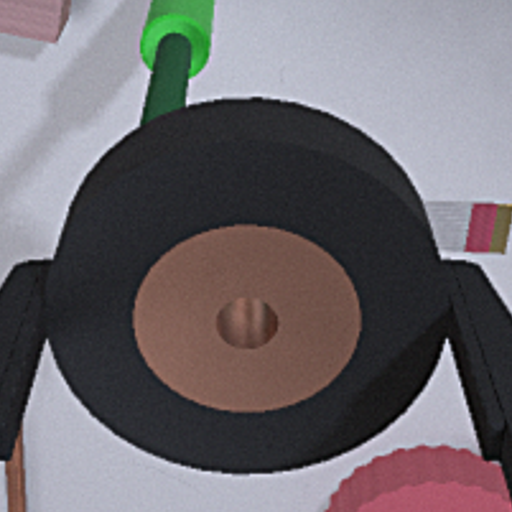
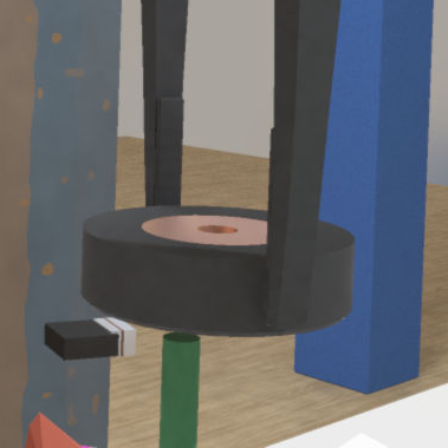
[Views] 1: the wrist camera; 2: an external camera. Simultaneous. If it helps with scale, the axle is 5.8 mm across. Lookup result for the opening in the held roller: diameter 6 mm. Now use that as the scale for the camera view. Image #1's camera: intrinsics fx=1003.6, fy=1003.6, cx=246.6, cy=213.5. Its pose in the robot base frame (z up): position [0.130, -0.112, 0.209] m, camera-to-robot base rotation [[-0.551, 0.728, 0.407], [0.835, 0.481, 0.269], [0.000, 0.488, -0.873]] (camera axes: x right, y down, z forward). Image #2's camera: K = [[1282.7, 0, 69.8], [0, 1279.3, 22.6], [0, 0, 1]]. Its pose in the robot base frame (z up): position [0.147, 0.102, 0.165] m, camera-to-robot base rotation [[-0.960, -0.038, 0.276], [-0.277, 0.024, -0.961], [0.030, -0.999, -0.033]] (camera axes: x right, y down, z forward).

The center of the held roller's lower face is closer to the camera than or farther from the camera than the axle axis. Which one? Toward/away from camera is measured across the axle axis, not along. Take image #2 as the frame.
closer

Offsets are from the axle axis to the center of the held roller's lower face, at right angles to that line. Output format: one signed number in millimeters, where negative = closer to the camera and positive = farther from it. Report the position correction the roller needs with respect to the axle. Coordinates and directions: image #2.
10.8

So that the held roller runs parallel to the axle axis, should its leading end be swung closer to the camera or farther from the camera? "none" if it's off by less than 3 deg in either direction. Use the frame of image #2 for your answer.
none

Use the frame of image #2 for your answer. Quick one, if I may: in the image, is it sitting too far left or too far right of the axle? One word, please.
right

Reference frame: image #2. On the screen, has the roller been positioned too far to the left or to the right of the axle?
It has been positioned too far to the right.

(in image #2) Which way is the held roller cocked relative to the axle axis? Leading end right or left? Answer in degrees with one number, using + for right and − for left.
0
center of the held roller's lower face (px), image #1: [247, 265]
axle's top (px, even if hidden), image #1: [142, 225]
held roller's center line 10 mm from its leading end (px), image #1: [247, 320]
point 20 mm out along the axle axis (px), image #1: [123, 330]
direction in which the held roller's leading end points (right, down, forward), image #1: [0.00, -0.49, 0.87]
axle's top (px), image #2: [181, 337]
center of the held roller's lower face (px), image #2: [214, 301]
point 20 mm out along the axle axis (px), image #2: [185, 208]
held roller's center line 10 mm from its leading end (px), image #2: [217, 232]
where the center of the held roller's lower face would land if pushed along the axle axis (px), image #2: [212, 359]
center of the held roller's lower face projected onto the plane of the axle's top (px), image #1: [247, 225]

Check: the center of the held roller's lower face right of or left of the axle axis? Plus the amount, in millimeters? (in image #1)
right, 11.7 mm

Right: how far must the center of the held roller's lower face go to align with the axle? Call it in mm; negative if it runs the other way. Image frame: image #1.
-11.7
